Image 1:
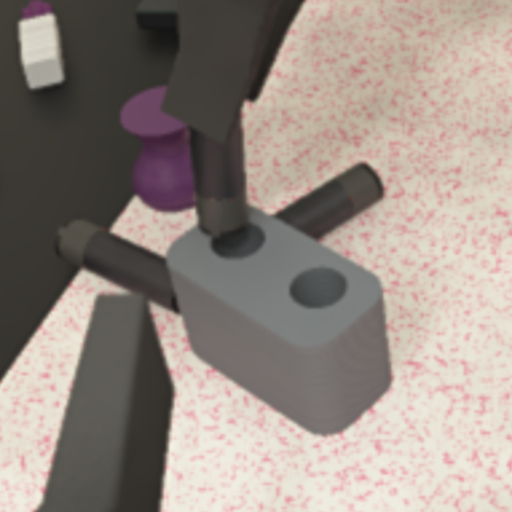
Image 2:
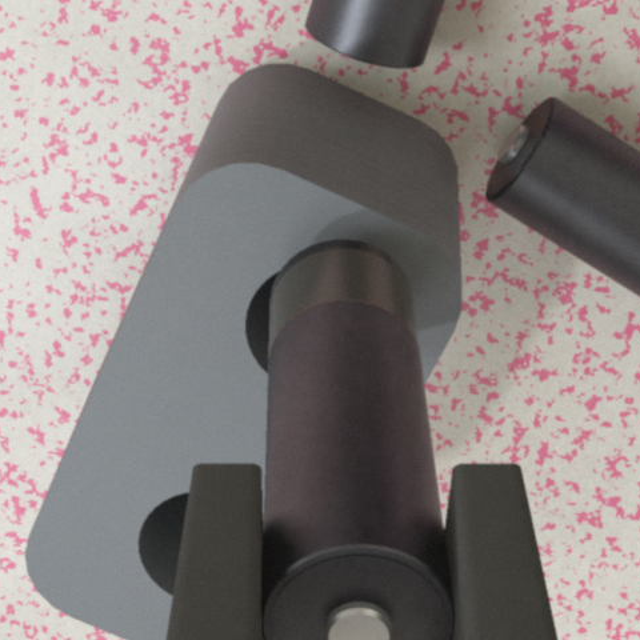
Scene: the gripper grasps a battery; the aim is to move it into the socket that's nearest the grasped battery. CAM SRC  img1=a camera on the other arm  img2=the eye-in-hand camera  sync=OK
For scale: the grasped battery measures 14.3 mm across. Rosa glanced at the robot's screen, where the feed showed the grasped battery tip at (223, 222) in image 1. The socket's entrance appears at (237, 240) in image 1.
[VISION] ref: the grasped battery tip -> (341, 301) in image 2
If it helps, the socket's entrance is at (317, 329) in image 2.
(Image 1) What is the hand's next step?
Tilt the battery's tail end 6 degrees left, pivoting on its tip. Move the battery 2.9 mm right and 4.6 mm to the near side. Then push it straight in.
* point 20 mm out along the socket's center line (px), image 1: (226, 184)
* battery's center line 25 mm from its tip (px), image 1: (217, 147)
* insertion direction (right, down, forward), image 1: [0.06, 0.76, 0.65]
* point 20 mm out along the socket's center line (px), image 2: (303, 421)
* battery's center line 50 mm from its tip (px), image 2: (358, 626)
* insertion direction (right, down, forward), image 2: [0.08, -0.43, 0.90]
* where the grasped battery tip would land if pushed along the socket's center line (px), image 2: (343, 287)
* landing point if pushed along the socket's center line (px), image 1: (225, 231)
